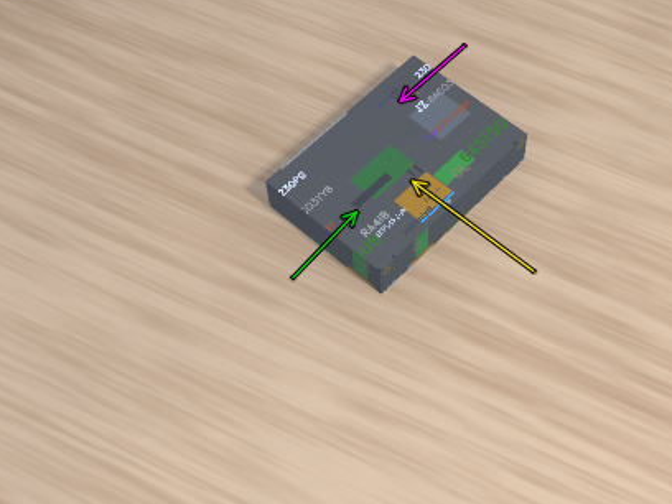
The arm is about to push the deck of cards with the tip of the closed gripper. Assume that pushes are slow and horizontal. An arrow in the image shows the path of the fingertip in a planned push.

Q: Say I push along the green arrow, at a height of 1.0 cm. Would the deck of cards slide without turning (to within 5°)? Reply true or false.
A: true
